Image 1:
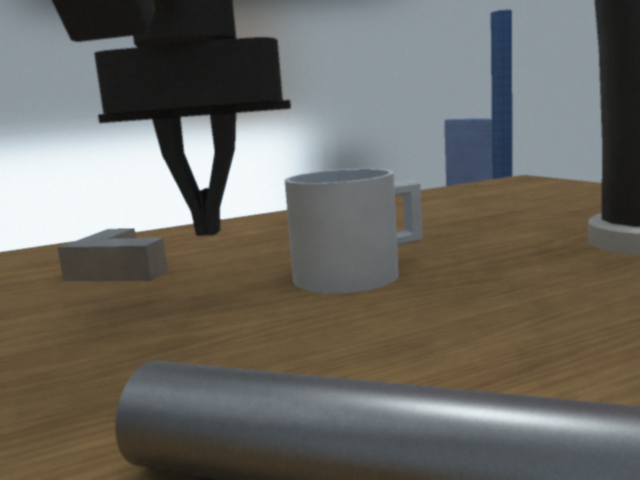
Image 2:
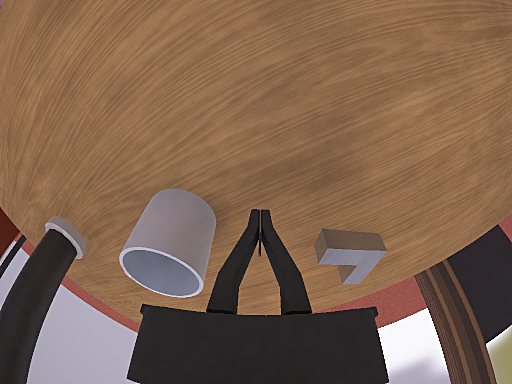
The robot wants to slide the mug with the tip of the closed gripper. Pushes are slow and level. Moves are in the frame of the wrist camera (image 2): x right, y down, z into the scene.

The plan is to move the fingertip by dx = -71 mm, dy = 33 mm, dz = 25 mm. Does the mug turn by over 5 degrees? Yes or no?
No

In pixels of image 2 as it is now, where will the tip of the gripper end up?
(182, 247)

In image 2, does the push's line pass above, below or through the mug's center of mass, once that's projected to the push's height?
Through it
